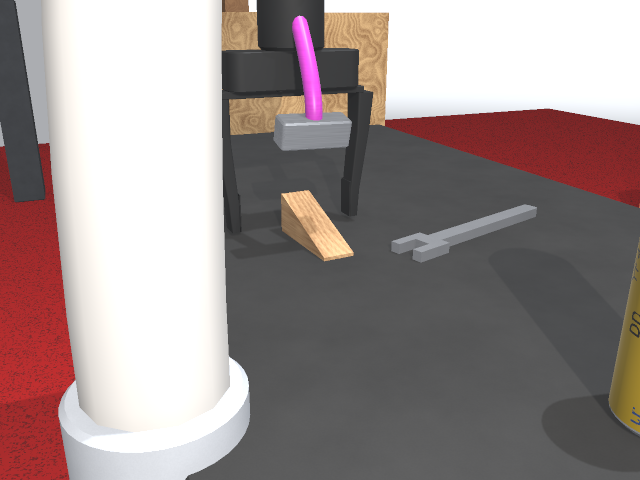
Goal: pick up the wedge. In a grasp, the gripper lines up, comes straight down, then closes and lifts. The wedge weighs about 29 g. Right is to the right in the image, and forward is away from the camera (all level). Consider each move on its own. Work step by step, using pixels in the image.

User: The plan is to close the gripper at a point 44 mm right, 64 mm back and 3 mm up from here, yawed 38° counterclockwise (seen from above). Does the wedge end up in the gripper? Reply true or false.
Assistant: Open fingertips: (312, 263) and (366, 223)
Their height above the table: 8 mm
Way in: clear.
The fingers overlap it by 5 mm from their tips.
They meet a corner or a slope.
That's too steep for friction to hold.
Answer: false

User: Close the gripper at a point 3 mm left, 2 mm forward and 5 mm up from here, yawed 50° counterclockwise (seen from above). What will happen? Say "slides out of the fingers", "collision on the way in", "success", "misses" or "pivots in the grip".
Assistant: Open fingertips: (271, 233) and (306, 199)
Their height above the table: 11 mm
Way in: clear.
The fingers overlap it by 25 mm from their tips.
They meet a corner or a slope.
That's too steep for friction to hold.
Answer: slides out of the fingers

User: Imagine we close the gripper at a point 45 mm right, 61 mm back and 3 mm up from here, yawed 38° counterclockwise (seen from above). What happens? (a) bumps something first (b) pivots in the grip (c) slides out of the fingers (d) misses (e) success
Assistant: Open fingertips: (313, 261) and (367, 222)
Their height above the table: 9 mm
Way in: clear.
The fingers overlap it by 5 mm from their tips.
They meet a corner or a slope.
That's too steep for friction to hold.
Answer: c

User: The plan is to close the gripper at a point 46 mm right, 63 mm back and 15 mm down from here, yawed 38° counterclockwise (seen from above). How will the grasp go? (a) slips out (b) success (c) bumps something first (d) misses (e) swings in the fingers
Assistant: Open fingertips: (314, 283) and (368, 240)
Their height above the table: -9 mm
Way in: a finger hits the table at (377, 234).
Answer: c

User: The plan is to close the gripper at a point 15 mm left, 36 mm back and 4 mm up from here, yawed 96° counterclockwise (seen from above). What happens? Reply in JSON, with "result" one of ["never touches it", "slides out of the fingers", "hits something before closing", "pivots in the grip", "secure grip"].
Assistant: Open fingertips: (250, 213) and (306, 247)
Their height above the table: 10 mm
Way in: clear.
Between the pads: nothing. They close 2 mm to the side of it.
Answer: {"result": "never touches it"}
